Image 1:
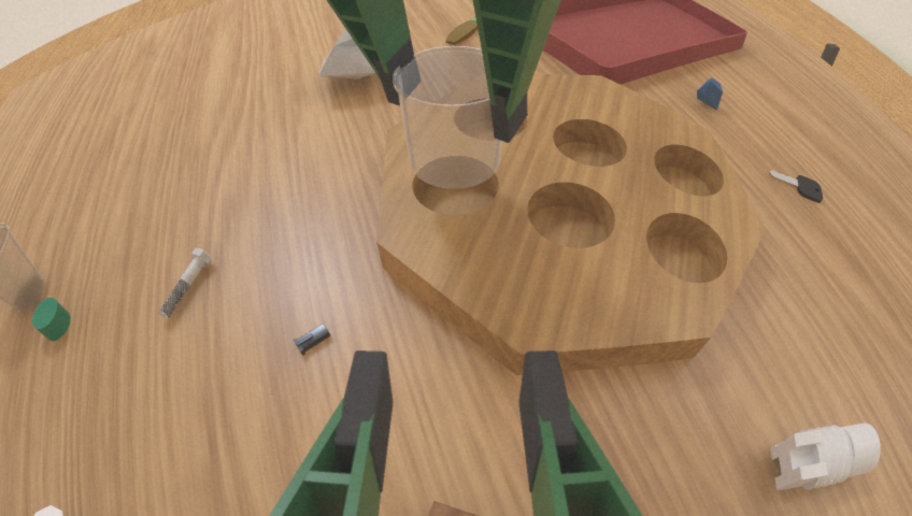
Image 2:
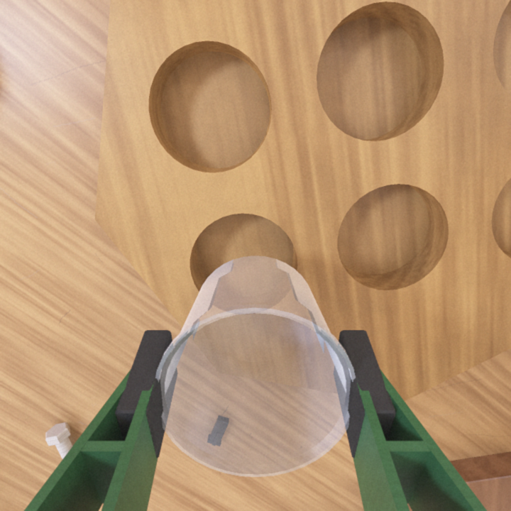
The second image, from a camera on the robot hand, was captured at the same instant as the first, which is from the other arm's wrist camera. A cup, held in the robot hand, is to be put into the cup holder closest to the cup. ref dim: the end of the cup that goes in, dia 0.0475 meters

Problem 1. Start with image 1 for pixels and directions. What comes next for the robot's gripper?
Move the cup 1.0 cm to the far side. Then guide it straight in.
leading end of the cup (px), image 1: [454, 157]
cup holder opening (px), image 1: [455, 183]
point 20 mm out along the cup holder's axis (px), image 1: [454, 157]
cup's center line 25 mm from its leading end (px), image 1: [454, 119]
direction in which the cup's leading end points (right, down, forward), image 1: [0.01, 0.61, 0.79]
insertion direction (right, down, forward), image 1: [0.02, 0.61, 0.79]
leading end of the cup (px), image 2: [255, 311]
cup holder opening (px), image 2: [243, 266]
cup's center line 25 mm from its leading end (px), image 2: [255, 345]
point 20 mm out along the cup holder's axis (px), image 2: [242, 282]
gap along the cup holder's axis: 2.9 cm
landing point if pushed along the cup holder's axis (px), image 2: [255, 283]
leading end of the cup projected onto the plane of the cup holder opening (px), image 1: [455, 196]
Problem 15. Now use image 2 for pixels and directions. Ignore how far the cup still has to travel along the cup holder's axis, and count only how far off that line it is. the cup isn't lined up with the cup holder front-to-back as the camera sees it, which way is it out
back, away from the camera
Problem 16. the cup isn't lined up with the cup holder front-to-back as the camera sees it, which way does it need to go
forward, toward the camera
